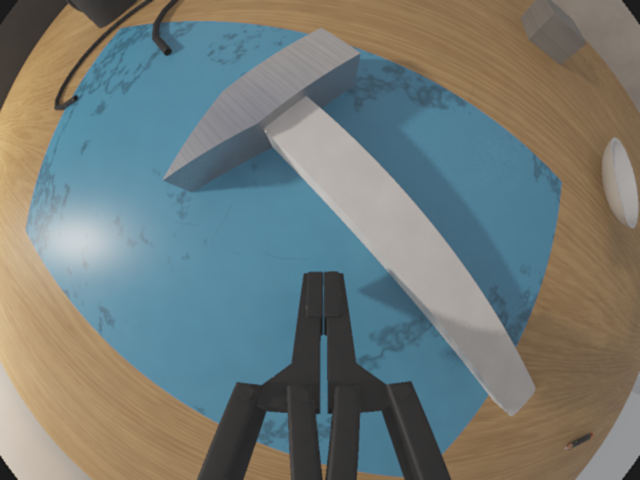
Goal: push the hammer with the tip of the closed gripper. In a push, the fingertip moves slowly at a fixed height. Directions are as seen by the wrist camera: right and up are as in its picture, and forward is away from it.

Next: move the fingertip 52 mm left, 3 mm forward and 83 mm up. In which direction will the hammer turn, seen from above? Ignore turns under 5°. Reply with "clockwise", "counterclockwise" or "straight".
clockwise

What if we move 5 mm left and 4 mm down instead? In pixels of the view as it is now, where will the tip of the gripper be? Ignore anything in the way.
(309, 293)

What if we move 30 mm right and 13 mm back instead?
(406, 288)
